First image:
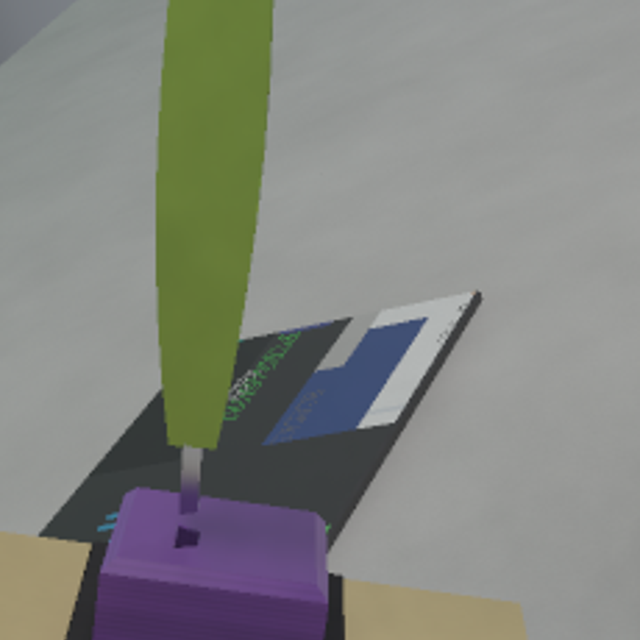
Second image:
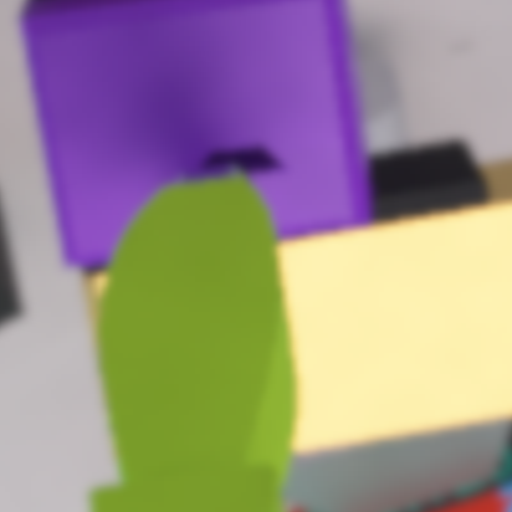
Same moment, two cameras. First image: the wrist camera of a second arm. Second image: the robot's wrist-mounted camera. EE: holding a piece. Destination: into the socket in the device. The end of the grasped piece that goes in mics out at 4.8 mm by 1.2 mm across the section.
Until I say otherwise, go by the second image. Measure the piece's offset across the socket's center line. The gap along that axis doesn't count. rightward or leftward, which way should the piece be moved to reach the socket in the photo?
rightward
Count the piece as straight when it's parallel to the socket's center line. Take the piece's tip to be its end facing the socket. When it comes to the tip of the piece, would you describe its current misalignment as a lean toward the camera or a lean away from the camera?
Toward
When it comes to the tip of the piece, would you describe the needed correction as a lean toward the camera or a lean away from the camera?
Away
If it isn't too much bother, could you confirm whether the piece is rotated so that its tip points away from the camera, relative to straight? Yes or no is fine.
No
